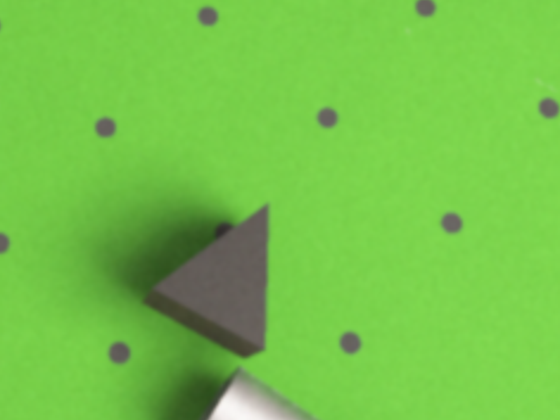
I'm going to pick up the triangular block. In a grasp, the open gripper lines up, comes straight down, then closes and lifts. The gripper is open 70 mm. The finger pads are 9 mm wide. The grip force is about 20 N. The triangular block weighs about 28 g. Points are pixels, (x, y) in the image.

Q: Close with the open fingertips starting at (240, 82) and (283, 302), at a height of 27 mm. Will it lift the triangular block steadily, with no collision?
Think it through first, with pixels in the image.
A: Way in: clear.
The fingers overlap it by 15 mm from their tips.
They only catch its edge, so the first finger pushes it aside.
Answer: No
